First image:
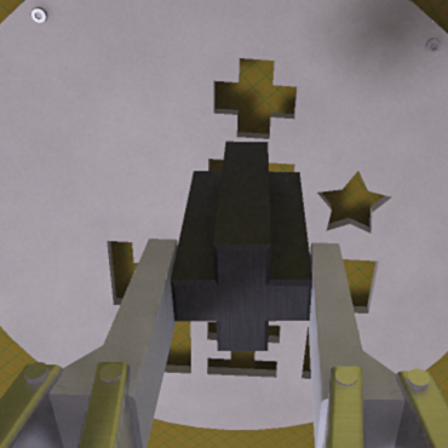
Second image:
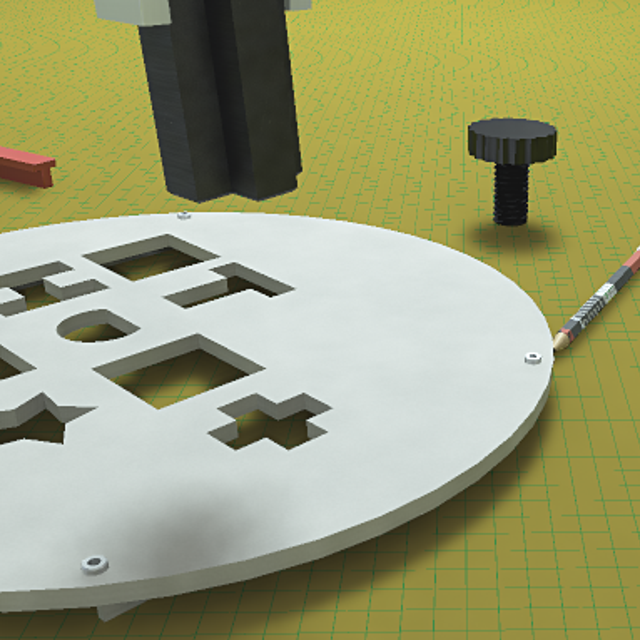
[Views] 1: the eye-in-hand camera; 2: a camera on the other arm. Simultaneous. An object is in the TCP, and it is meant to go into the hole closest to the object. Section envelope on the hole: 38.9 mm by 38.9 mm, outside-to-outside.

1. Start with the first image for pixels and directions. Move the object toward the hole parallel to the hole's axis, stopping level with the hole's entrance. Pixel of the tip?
(255, 109)
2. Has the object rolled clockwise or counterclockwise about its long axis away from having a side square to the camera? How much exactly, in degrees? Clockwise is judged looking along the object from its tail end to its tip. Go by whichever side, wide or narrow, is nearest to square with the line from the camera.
counterclockwise, 2°
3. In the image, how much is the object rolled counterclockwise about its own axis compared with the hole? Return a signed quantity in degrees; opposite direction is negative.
+2
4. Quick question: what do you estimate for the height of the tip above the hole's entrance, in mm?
78.0 mm
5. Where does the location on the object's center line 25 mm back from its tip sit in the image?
(245, 225)
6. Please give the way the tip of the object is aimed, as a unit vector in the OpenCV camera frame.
[-0.05, -0.53, 0.85]
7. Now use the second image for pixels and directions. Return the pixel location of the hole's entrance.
(271, 420)
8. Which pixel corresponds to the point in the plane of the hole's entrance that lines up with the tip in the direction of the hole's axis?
(261, 416)
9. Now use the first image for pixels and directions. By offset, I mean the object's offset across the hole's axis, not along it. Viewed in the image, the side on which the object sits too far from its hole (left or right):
Right
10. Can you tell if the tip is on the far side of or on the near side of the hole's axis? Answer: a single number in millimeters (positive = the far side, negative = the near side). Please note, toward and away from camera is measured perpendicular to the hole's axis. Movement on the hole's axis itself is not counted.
+4.4
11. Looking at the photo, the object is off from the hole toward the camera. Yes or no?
No
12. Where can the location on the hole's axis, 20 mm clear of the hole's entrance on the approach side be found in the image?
(253, 116)
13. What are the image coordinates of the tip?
(247, 187)
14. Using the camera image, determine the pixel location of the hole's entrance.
(255, 100)
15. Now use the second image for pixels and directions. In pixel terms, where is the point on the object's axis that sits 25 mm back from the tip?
(224, 98)
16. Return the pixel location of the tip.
(237, 184)
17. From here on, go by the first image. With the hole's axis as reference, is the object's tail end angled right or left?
right
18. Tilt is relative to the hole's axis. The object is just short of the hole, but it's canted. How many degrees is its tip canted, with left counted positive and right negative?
+2°
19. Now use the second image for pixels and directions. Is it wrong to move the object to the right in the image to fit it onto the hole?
No
